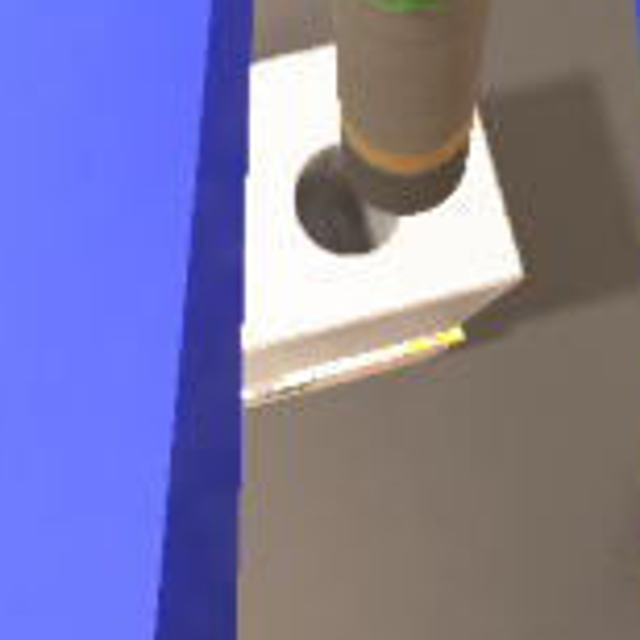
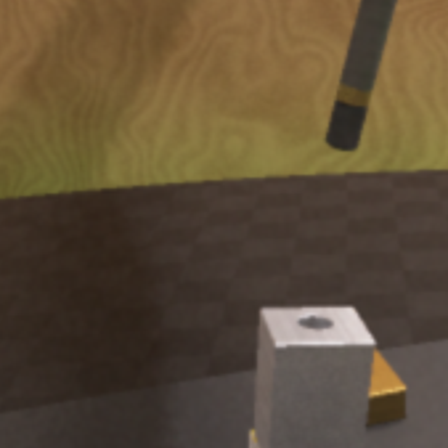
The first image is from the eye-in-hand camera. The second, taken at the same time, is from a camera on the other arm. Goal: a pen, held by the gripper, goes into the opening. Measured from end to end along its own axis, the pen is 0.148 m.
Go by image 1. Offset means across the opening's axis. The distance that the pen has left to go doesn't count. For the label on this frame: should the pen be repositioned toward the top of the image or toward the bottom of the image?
Top
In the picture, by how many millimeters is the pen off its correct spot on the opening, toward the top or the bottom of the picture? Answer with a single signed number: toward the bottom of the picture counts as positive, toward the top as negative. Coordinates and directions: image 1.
+6.0 mm
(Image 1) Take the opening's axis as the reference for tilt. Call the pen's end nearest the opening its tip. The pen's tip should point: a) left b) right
a
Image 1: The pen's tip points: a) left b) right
b
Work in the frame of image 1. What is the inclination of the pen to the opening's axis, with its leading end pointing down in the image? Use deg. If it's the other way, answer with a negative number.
4
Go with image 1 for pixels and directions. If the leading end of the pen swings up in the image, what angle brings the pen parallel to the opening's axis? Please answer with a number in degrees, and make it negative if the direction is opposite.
4
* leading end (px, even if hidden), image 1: x=404, y=153
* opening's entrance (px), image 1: x=349, y=198
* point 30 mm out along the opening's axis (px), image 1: x=390, y=142
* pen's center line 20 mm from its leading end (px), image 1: x=407, y=83
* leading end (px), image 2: x=340, y=146
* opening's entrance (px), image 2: x=315, y=321
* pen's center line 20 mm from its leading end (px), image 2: x=356, y=84
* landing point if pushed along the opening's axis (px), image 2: x=324, y=315
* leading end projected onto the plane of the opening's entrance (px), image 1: x=323, y=257
